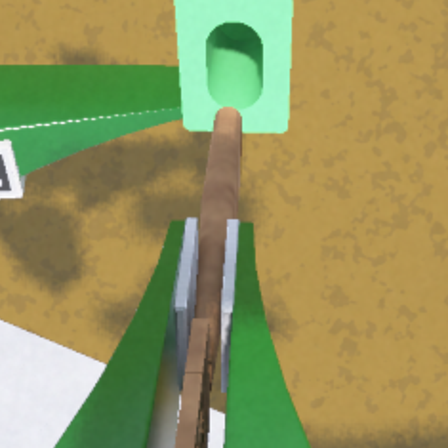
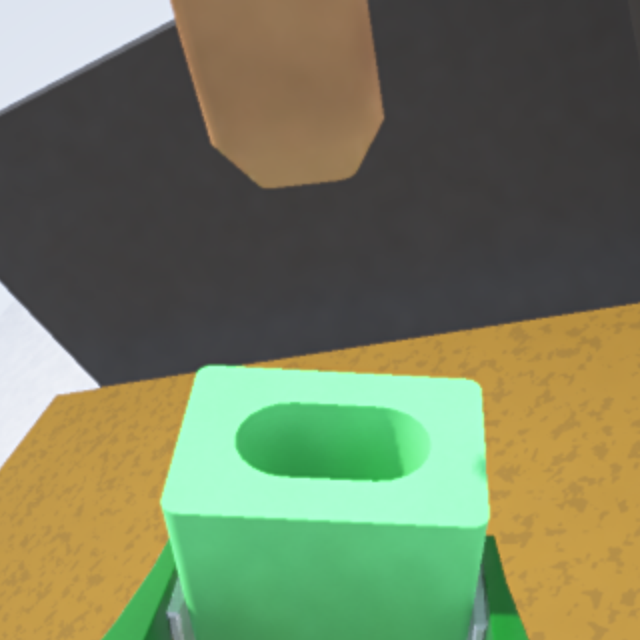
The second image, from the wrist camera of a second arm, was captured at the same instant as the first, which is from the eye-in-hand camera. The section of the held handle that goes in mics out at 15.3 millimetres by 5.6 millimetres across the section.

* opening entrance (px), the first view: (234, 67)
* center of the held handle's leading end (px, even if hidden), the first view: (228, 134)
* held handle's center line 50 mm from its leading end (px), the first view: (214, 263)
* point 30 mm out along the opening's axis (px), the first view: (226, 140)
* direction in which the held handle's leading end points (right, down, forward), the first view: [0.00, -0.56, 0.83]
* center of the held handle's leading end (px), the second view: (307, 175)
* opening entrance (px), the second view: (333, 440)
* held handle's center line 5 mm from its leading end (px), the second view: (294, 116)
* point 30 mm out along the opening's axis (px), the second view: (327, 185)
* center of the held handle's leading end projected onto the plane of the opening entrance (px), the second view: (318, 436)
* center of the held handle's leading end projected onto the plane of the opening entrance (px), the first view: (236, 60)
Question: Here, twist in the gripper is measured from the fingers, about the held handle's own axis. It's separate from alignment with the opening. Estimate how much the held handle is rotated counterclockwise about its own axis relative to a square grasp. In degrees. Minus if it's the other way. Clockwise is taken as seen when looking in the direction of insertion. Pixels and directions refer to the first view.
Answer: 0
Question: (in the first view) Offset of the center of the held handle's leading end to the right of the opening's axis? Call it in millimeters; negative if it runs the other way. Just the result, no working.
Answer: 0
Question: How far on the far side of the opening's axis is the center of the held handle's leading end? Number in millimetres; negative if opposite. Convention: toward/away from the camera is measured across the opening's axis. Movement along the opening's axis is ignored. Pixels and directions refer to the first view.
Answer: -2
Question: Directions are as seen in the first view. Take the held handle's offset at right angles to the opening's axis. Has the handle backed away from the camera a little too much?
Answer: No
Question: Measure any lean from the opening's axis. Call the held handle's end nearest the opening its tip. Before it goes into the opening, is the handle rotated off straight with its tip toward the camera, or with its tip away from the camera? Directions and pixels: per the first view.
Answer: It's rotated with its tip away from the camera.
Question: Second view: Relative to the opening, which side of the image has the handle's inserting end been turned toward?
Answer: Right
